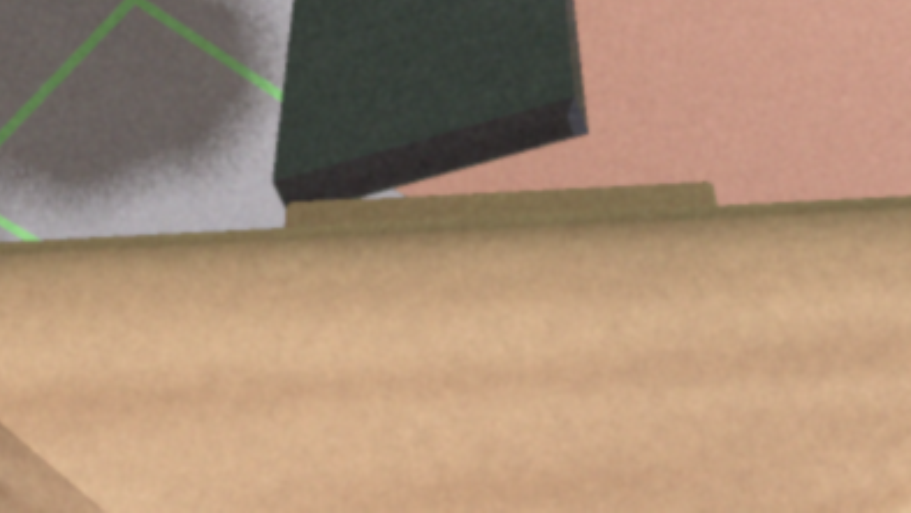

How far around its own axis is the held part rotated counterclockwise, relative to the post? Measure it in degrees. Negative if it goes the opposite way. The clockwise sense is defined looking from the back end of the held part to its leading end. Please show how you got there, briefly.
Across its leading end, its midline runs from (290, 249) to (712, 228)
Matched to the post, that would run from (303, 293) to (705, 182)
So it's rolled about 16° clockwise
So: -16
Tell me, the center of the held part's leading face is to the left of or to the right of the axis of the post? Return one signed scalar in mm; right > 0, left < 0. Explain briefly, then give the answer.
Leading end at (502, 238), post at (430, 165)
Gap along the axis ≈ 10.8 mm
Pushed straight on, it lands at (497, 126)
Its miss has a component of 68.5 px right
Scale that way ≈ 15.79 px/mm
Offset = 68.5 / 15.79 = 4.3 mm
So: 4.3
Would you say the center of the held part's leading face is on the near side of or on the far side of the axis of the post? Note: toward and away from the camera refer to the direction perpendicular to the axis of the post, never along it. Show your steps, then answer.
Leading end at (502, 238), post at (430, 165)
Gap along the axis ≈ 10.8 mm
Pushed straight on, it lands at (497, 126)
Its miss has a component of 37.9 px to the near side
Scale that way ≈ 12.62 px/mm
Offset = 37.9 / 12.62 = 3.0 mm
So: Near side
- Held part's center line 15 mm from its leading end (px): (510, 430)
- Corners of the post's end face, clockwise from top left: (286, 195), (567, 116), (574, 135), (295, 213)
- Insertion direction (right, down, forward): [-0.06, -0.48, 0.87]
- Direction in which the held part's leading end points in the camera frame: [-0.06, -0.48, 0.87]
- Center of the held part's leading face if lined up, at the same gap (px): (429, 280)
